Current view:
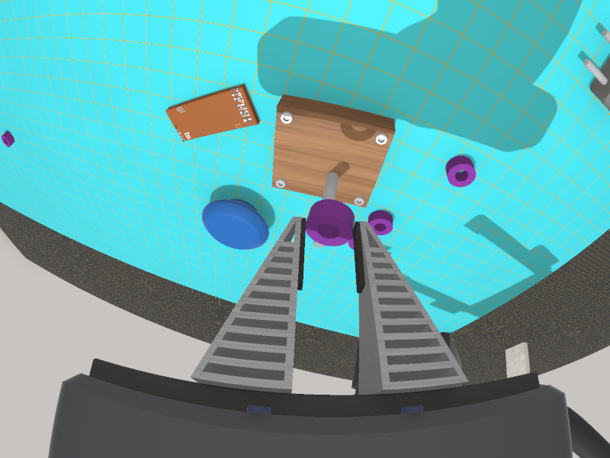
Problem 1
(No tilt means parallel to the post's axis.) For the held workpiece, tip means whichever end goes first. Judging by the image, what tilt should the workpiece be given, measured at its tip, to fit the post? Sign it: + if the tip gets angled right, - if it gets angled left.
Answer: -3°

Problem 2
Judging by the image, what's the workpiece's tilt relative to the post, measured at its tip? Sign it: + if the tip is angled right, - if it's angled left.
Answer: 3°

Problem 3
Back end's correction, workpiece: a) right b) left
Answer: a

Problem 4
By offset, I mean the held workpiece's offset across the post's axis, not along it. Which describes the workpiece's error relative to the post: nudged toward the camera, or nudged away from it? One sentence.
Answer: It's nudged toward the camera.

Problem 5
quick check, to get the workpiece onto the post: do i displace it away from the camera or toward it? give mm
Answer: away from the camera, 25 mm

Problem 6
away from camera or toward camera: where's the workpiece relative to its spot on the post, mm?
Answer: toward camera, 25 mm

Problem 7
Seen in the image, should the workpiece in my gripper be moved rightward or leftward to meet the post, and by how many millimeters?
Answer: Leftward, 3 mm

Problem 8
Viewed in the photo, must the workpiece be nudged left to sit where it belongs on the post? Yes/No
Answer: Yes

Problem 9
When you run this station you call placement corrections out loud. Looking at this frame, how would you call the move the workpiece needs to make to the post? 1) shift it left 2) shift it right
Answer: 1
